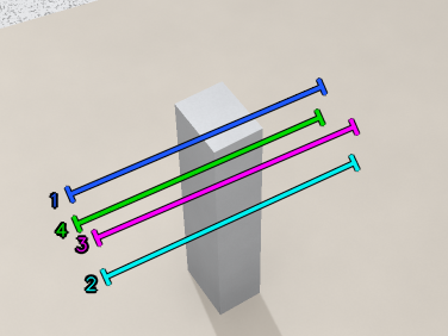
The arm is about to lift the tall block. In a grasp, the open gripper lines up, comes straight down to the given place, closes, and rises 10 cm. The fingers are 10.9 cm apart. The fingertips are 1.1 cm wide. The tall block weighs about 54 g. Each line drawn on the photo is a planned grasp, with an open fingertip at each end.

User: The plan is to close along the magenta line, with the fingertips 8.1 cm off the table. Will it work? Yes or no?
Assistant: Yes
